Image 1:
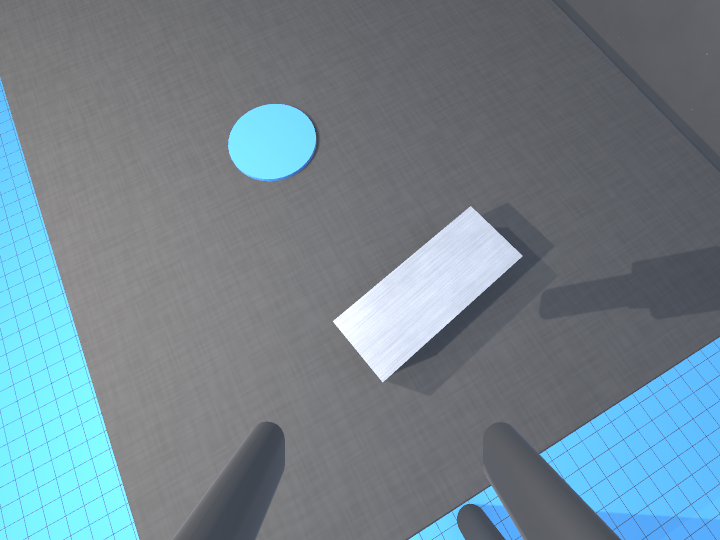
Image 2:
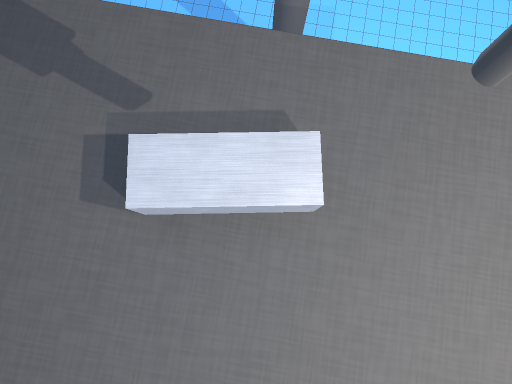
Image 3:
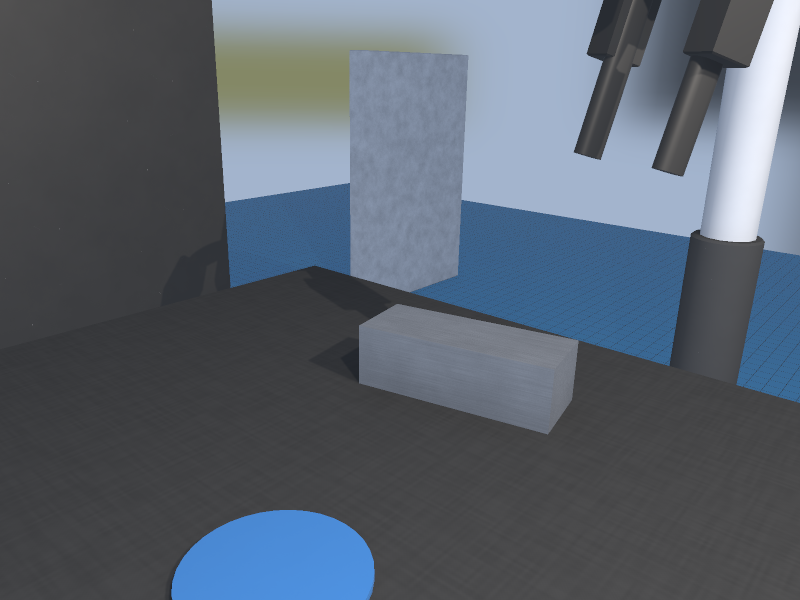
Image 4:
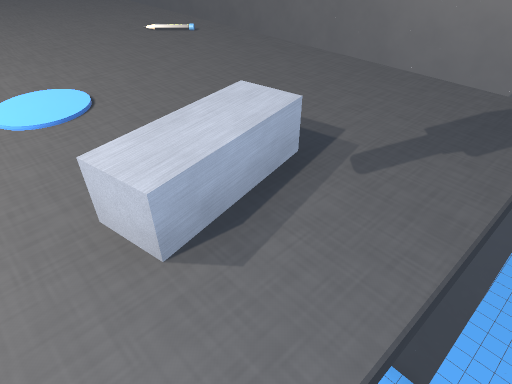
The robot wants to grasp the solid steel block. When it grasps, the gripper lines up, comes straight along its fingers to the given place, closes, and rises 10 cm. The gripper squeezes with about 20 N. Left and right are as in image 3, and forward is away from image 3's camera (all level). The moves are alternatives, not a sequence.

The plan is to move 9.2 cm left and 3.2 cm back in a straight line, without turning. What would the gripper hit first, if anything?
Nothing

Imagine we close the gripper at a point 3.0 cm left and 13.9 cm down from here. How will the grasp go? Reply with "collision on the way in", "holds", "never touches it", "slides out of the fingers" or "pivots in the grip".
slides out of the fingers
